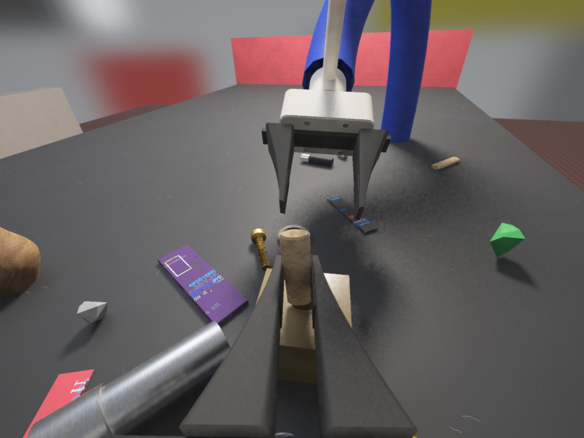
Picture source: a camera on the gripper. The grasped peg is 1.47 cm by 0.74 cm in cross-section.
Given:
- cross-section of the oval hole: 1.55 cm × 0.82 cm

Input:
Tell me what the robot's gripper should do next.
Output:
Tilt the grasped peg's rear end 5° away from the viewer, pivoting on its bottom. Twist it 7° clockwise, as seen from its rear end. Shift the grasped peg 2.7 mm to the right and 0.5 mm toward the viewer. Then guide it straight in.
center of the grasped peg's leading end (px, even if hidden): (299, 300)
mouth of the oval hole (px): (303, 304)
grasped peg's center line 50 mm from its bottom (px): (295, 242)
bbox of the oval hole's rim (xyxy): [291, 298, 316, 310]
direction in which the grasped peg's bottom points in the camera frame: [0.06, 0.77, 0.64]
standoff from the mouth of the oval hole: 2.7 mm
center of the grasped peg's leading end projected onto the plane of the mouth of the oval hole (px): (299, 303)
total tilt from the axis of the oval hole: 5°
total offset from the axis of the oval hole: 2.8 mm
